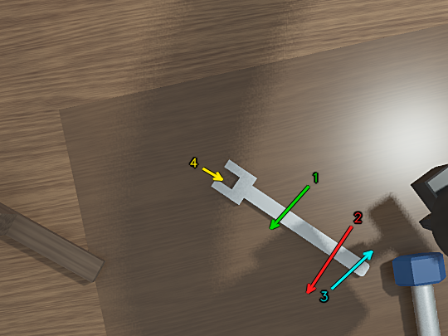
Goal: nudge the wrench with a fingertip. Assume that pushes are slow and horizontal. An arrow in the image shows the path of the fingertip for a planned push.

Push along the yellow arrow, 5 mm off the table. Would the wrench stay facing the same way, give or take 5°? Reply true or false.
true
